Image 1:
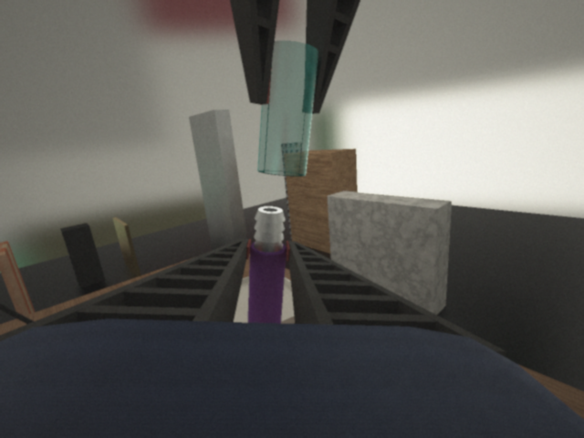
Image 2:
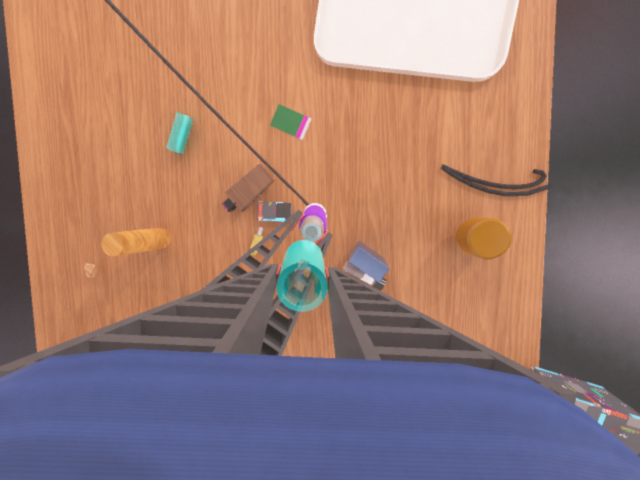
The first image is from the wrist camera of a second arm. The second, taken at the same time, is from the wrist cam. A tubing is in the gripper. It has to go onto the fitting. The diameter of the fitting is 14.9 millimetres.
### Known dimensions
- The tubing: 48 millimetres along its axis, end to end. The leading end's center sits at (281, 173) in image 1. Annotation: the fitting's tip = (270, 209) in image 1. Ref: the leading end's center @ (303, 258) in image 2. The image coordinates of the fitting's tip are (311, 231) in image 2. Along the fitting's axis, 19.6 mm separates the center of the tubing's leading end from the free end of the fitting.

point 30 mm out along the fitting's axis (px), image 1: (273, 146)
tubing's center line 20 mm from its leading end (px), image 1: (285, 124)
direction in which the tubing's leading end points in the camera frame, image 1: [-0.09, 0.97, 0.25]
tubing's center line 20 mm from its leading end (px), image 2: (303, 268)
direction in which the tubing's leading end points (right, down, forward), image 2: [-0.03, -0.19, 0.98]
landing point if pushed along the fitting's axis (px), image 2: (305, 249)
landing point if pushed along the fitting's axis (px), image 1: (278, 216)

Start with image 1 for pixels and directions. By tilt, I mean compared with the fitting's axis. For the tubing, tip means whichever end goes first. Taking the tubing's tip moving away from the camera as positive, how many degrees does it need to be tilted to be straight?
3°

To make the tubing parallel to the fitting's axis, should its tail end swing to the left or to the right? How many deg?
1° left

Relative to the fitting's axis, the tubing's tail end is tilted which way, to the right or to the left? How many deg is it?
1° right

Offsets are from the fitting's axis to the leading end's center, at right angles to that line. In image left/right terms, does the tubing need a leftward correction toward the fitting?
Yes

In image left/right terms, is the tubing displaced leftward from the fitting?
No

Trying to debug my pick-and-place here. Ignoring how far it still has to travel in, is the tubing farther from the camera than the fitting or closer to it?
Closer

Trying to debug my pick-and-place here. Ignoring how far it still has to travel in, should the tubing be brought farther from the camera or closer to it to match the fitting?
Farther

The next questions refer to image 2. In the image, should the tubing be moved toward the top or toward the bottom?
Top

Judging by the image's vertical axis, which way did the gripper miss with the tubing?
Down

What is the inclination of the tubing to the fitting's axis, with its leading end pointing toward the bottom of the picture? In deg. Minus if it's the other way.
1
